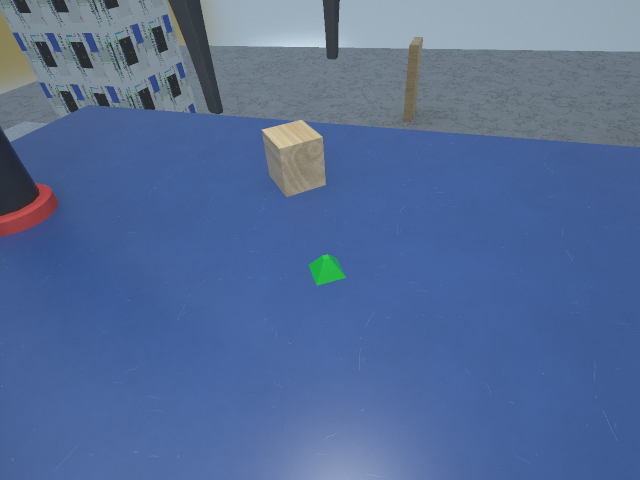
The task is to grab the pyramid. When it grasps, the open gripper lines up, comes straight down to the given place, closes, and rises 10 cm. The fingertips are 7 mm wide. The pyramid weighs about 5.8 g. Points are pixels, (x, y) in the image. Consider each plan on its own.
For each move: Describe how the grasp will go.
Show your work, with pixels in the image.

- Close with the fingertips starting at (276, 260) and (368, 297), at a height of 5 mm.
Way in: clear.
The fingers overlap it by 6 mm from their tips.
They meet a corner or a slope.
That's too steep for friction to hold.
Answer: It slips out of the fingers as they lift.

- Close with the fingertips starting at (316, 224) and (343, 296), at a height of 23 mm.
Way in: clear.
Between the pads: nothing. They close 4 mm short of it.
Answer: The fingers miss it, and close on air.
